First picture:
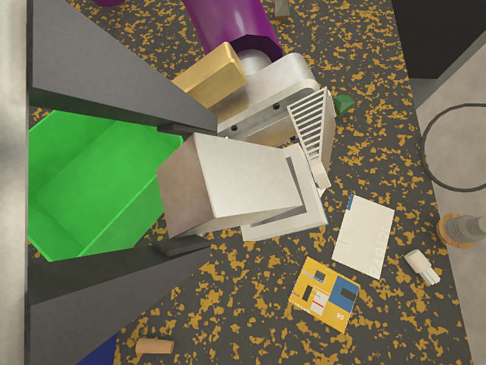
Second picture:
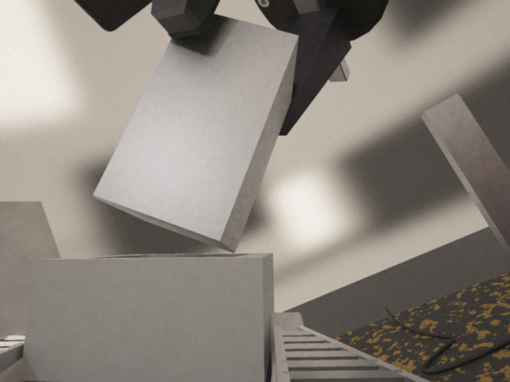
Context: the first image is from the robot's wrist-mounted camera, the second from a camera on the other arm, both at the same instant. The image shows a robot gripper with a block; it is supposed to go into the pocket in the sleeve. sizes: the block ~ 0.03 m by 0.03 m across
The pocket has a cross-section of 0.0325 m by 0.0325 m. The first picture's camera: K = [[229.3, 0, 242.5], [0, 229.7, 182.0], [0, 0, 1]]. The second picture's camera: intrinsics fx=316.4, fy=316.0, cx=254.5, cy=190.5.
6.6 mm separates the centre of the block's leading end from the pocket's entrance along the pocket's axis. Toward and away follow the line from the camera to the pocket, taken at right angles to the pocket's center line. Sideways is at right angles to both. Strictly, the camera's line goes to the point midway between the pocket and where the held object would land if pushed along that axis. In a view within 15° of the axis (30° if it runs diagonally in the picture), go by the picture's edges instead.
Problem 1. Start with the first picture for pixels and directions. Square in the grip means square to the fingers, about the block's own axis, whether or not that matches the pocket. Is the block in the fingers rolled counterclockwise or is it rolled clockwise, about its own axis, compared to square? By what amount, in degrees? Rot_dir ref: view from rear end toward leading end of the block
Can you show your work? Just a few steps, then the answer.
Across its leading end, its midline runs from (261, 162) to (278, 213)
Square in the fingers, that would run from (271, 159) to (267, 214)
So it's rolled about 28° counterclockwise
=> Counterclockwise, 28 degrees
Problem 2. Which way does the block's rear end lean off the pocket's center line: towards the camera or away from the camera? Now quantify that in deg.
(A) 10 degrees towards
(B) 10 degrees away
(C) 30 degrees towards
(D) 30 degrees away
B
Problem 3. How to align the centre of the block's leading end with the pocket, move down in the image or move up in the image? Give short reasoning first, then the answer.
Leading end at (269, 187), pocket at (270, 192)
Gap along the axis ≈ 6.6 mm
Pushed straight in, it lands at (273, 189)
Its miss has a component of 3.7 px up in the image
Scale that way ≈ 1.79 px/mm
Offset = 3.7 / 1.79 = 2.1 mm
=> Down
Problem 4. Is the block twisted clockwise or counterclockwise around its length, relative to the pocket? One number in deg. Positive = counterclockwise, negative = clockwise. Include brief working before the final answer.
Across its leading end, its midline runs from (261, 162) to (278, 213)
Matched to the pocket, that would run from (262, 162) to (277, 213)
So it's rolled about 2° counterclockwise
=> 2
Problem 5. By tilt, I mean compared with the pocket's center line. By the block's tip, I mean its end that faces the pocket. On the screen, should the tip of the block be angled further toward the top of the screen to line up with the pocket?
No
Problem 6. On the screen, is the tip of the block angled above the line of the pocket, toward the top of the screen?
Yes
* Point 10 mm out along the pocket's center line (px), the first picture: (264, 188)
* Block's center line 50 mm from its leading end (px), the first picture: (190, 189)
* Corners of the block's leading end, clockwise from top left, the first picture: (243, 173), (282, 150), (302, 204), (258, 221)
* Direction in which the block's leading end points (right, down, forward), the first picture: [0.68, 0.00, 0.73]
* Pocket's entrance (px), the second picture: (182, 255)
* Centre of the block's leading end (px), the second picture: (174, 229)
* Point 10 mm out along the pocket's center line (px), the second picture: (183, 216)
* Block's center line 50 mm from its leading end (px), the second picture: (241, 70)
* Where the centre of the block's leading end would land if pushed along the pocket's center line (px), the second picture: (173, 255)
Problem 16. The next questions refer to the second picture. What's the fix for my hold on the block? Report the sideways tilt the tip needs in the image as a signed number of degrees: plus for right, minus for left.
21°
